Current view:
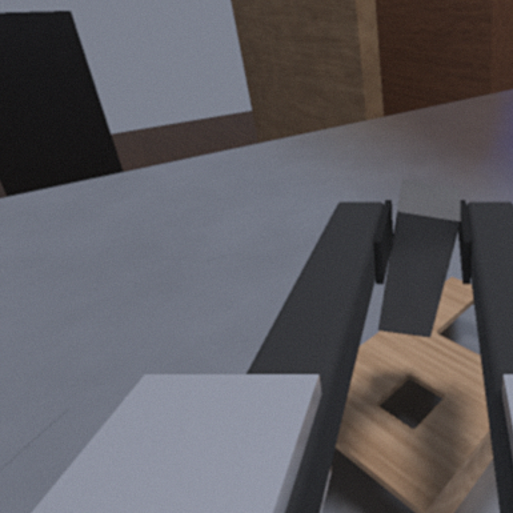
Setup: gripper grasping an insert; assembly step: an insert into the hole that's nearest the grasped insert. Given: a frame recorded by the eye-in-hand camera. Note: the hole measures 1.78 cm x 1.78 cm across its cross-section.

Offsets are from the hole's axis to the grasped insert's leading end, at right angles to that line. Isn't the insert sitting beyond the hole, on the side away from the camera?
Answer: Yes
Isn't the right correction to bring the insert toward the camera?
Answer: Yes
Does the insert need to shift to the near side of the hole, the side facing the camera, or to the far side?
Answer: near
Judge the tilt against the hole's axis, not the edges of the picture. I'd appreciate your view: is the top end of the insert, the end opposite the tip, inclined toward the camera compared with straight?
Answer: Yes
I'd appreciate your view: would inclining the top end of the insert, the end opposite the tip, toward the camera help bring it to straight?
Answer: No
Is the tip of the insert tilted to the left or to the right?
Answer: The tip is tilted to the left.
